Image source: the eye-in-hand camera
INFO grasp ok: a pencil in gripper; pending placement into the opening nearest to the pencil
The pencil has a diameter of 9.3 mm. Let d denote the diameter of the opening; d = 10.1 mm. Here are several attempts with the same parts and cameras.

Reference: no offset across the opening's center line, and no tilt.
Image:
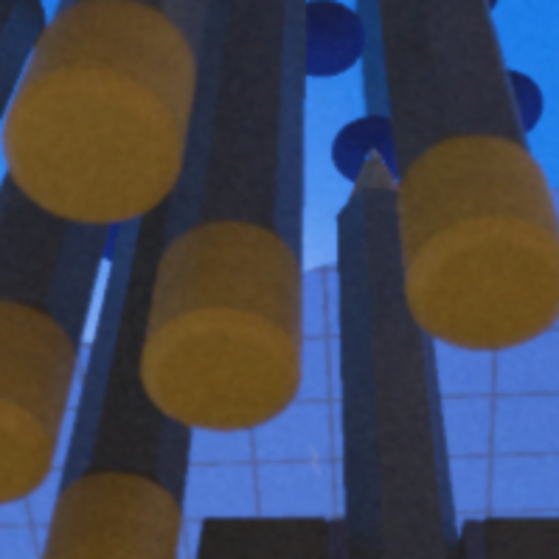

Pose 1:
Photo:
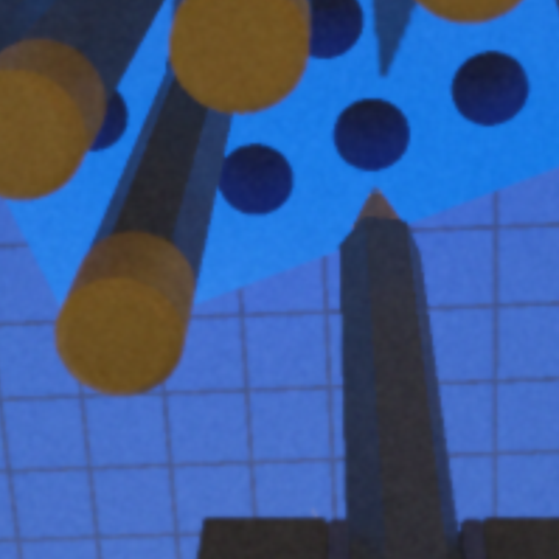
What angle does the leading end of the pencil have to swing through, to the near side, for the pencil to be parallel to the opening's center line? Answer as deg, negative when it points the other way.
-7
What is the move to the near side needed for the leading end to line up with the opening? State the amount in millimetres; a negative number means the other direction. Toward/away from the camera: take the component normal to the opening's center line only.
+4
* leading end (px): (375, 189)
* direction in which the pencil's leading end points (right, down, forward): [0.01, -0.43, 0.90]
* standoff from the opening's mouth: 10 mm

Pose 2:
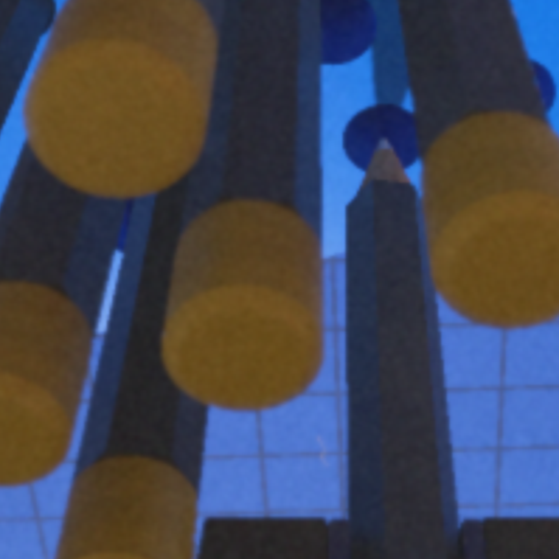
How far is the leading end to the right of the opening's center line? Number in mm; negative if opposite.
0
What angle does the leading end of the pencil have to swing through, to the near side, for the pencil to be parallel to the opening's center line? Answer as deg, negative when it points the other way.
-1
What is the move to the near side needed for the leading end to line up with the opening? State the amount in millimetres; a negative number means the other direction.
0
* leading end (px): (383, 142)
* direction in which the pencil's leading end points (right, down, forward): [0.02, -0.53, 0.85]
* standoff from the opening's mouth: 0 mm

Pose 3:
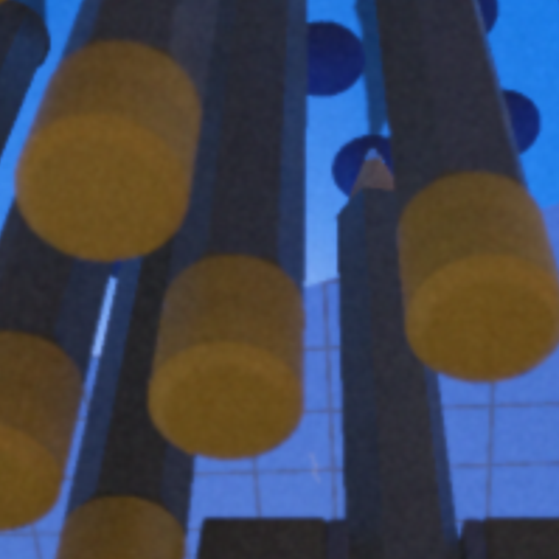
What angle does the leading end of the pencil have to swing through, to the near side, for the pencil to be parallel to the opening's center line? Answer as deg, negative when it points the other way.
0
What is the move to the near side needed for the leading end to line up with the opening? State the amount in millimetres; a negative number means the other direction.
-3
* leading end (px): (372, 152)
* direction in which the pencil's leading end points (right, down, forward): [0.00, -0.51, 0.86]
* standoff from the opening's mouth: 1 mm

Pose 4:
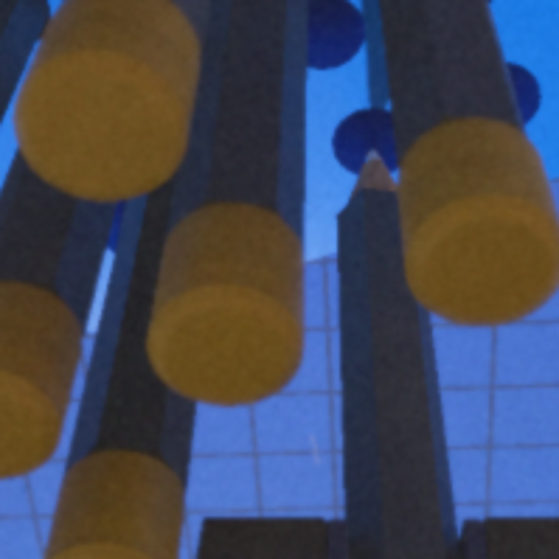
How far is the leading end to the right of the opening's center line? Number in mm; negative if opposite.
0
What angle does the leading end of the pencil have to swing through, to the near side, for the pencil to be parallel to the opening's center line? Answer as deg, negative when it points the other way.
0
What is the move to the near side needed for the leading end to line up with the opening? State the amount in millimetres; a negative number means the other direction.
0
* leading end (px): (372, 153)
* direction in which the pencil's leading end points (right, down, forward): [0.00, -0.51, 0.86]
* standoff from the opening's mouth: 2 mm

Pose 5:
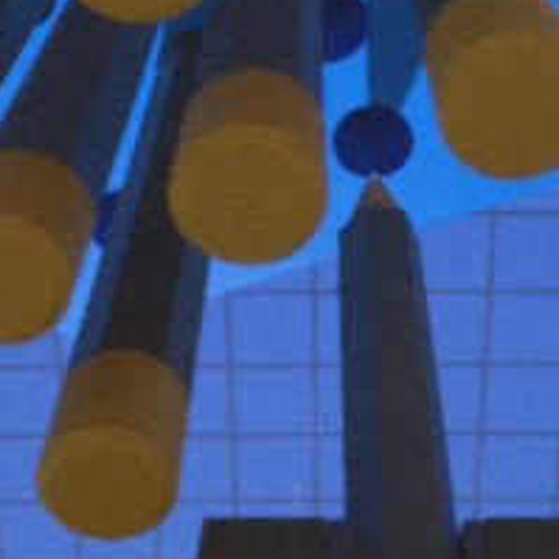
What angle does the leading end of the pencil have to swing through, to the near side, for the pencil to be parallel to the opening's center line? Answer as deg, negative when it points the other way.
-3
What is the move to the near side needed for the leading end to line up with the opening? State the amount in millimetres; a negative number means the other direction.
+4
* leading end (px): (373, 175)
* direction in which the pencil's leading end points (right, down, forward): [0.00, -0.46, 0.89]
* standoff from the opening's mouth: 2 mm

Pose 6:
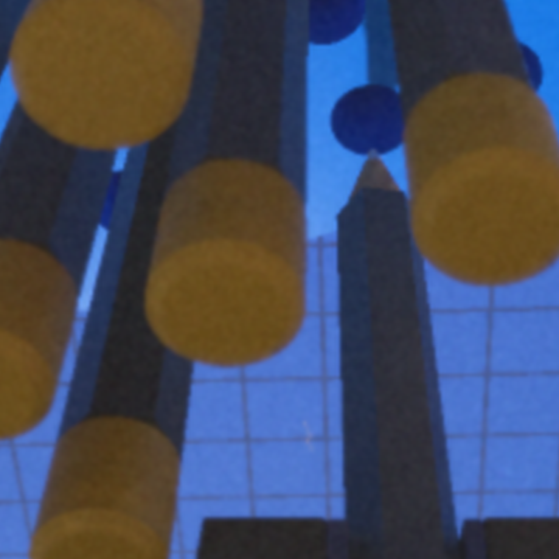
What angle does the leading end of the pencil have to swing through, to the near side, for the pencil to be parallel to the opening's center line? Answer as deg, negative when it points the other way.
0
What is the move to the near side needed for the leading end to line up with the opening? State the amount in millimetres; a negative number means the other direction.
+3
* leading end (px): (372, 152)
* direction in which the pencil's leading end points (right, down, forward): [0.00, -0.51, 0.86]
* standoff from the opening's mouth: 2 mm

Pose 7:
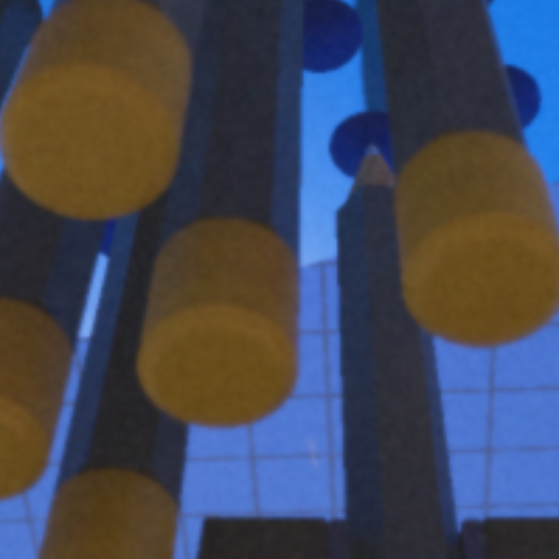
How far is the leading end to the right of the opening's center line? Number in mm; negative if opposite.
0
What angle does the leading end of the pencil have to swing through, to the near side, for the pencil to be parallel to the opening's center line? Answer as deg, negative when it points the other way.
0
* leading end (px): (371, 148)
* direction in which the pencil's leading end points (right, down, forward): [0.00, -0.52, 0.86]
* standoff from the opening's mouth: 0 mm
